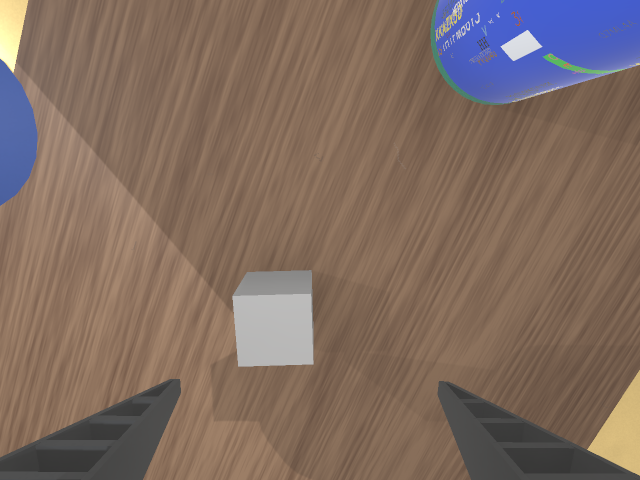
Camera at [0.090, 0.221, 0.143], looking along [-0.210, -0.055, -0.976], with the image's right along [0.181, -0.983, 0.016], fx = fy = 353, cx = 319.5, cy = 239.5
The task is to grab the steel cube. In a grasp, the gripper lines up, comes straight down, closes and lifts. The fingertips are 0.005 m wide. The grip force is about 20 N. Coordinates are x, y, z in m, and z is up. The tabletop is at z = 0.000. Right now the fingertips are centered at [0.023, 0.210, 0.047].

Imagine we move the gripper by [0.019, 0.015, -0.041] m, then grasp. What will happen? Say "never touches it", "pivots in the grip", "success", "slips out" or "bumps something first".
success

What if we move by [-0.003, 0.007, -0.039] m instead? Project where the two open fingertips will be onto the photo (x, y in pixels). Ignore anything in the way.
[196, 331] and [387, 334]

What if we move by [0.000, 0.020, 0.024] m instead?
[55, 436] and [390, 438]

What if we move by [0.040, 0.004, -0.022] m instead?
[203, 242] and [433, 246]

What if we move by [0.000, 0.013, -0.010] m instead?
[152, 360] and [389, 362]
